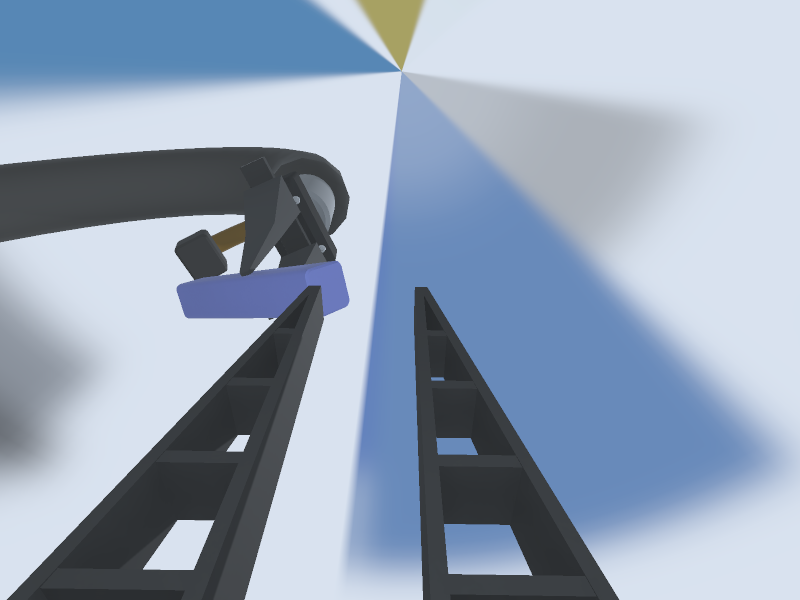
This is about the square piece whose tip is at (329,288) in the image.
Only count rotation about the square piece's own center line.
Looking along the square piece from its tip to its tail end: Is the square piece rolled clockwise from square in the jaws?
Yes
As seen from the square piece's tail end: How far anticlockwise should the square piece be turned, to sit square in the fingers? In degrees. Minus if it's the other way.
-18
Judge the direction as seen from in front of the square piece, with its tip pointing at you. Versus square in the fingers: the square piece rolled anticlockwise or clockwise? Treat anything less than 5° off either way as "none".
Clockwise
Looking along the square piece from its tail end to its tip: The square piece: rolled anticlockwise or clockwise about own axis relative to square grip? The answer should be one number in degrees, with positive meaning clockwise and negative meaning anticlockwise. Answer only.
-18
